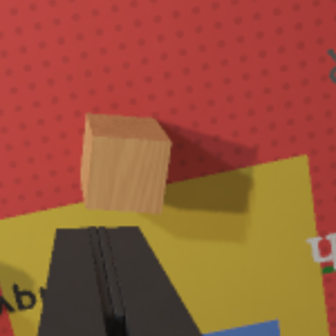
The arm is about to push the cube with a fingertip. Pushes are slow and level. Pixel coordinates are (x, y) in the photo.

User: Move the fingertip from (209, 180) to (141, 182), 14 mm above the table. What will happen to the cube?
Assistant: It slides, and turns clockwise by about 25° (seen from above).
